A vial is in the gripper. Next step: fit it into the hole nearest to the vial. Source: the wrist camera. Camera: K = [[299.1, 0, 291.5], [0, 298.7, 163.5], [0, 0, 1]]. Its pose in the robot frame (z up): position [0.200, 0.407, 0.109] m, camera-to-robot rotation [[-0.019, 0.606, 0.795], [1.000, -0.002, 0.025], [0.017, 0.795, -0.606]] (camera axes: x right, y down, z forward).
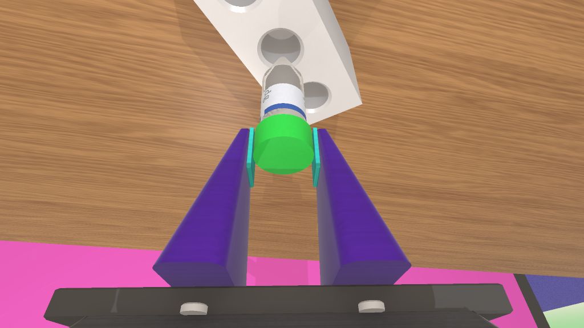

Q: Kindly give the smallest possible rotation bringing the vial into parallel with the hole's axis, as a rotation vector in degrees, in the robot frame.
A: [0, 0, 0]
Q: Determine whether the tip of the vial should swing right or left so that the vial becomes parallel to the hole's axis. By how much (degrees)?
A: 0°
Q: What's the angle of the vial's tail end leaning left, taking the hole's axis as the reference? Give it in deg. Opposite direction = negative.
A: 0
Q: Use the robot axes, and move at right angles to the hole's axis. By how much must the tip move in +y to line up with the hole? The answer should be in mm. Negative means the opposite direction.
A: -0.8
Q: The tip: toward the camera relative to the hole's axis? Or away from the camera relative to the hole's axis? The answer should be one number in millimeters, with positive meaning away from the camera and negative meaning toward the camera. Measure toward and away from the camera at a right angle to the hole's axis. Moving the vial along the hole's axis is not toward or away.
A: 3.4
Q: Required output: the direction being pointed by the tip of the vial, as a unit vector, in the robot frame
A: [0.00, -0.01, -1.00]
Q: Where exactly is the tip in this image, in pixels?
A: [282, 60]
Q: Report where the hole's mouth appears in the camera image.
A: [280, 50]
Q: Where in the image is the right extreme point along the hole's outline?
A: [300, 51]
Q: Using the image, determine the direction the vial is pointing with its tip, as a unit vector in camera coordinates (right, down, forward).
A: [-0.02, -0.80, 0.61]
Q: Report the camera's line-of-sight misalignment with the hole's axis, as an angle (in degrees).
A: 32°
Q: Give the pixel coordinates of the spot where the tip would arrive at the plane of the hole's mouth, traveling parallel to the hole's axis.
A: [282, 58]
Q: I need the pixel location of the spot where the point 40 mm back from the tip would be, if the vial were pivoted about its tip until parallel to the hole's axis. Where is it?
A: [282, 133]
